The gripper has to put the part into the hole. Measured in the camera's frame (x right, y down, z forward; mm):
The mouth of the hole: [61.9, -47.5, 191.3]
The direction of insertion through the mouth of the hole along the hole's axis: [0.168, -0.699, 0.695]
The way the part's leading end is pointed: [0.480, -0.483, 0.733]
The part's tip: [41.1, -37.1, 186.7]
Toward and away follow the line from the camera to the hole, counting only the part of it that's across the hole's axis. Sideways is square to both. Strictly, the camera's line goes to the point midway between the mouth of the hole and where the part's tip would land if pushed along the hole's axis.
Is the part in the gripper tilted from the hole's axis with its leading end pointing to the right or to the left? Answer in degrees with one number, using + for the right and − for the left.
16

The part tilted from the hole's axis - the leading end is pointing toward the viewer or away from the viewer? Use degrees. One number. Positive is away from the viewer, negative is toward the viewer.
15

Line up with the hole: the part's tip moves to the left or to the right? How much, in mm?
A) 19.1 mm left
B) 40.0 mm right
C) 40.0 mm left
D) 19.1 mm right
D
